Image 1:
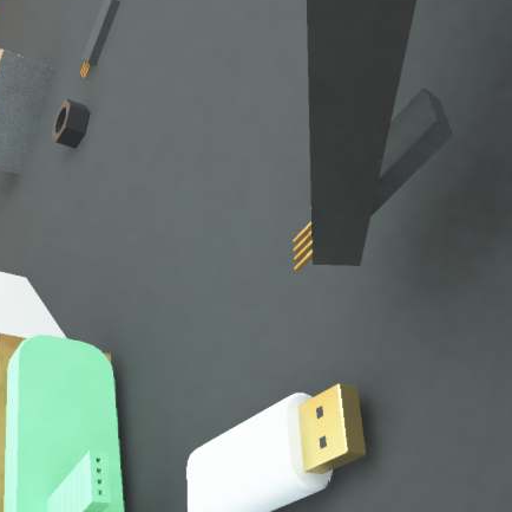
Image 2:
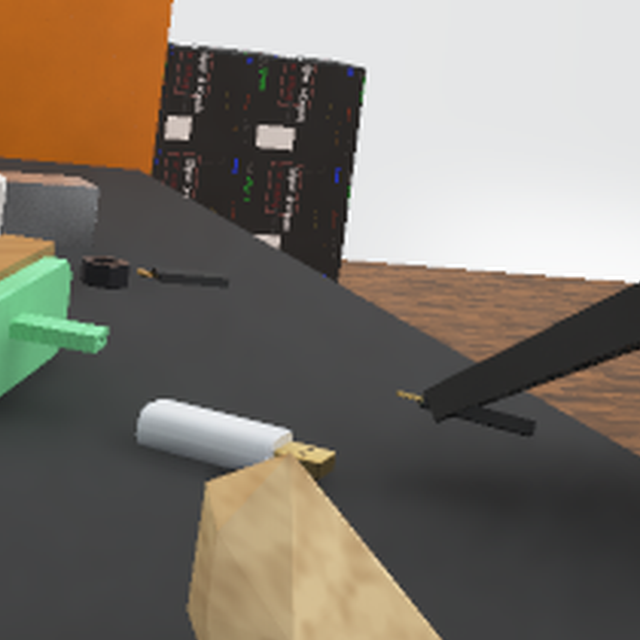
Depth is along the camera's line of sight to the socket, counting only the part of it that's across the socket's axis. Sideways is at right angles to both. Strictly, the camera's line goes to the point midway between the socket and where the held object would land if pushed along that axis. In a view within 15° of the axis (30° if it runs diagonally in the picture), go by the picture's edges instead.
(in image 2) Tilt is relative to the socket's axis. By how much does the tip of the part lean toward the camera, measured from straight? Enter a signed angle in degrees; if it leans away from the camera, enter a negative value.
4°

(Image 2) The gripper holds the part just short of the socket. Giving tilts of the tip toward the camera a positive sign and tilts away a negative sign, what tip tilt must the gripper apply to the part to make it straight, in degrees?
-4°

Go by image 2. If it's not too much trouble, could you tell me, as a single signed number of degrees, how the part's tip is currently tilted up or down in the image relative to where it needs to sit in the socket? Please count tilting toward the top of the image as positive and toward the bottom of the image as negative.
+5°
